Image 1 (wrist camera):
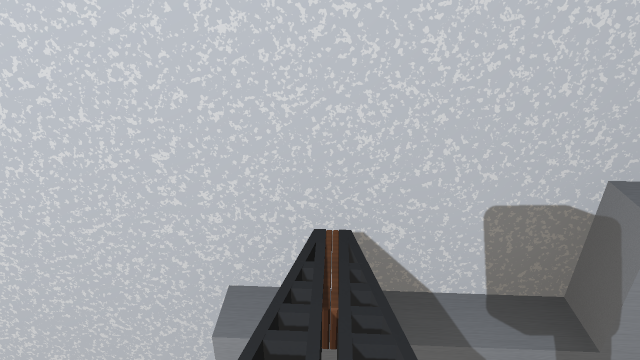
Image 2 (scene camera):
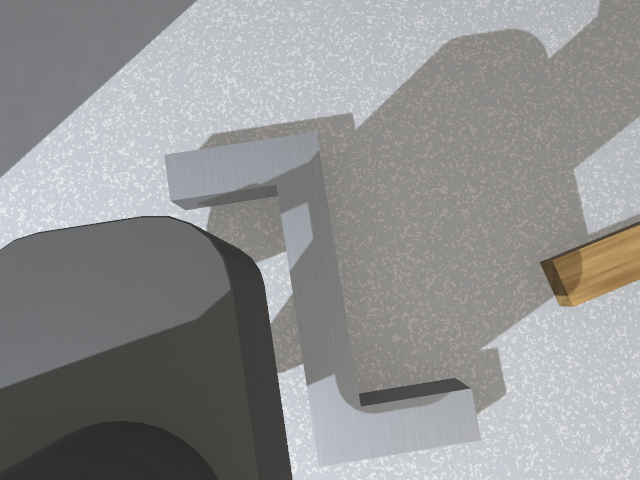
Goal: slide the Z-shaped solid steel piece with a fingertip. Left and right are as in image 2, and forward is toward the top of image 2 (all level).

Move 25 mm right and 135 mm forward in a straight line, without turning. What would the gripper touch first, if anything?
The Z-shaped solid steel piece
